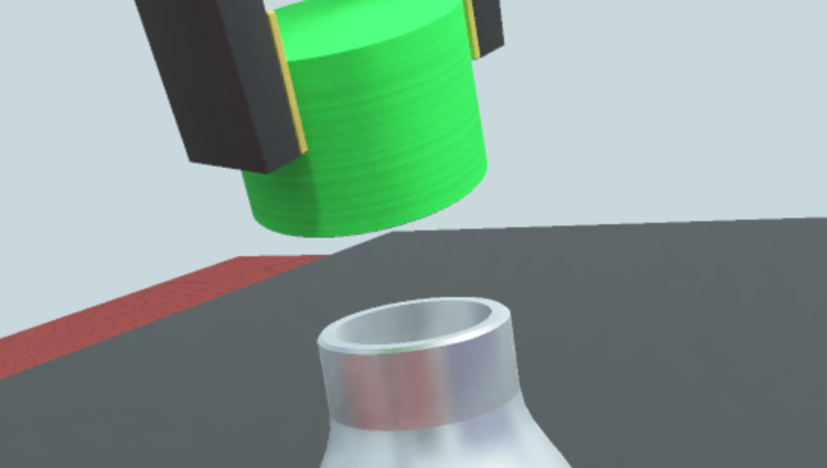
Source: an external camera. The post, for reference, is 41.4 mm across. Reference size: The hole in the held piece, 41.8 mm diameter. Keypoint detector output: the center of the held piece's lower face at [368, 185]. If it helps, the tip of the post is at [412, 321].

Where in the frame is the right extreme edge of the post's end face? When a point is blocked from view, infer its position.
[504, 307]
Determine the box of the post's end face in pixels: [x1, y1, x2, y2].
[321, 297, 505, 348]
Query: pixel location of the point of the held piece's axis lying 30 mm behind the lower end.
[334, 25]
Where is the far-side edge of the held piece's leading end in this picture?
[362, 146]
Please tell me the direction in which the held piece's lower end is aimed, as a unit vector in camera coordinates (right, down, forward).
[0.20, 0.87, 0.46]
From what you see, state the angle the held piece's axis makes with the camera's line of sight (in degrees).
69.1 degrees
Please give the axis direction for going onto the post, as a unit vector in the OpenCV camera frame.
[0.15, 0.96, 0.23]
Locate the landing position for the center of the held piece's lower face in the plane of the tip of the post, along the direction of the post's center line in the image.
[394, 355]
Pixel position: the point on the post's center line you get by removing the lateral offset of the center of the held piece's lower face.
[389, 167]
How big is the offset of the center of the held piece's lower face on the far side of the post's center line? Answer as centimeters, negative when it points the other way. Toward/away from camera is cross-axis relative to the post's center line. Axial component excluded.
-2.5
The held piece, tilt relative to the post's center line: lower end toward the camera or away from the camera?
away
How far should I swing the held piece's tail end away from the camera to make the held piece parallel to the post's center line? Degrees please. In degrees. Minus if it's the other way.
14.3
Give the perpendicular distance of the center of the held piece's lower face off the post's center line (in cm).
2.5 cm
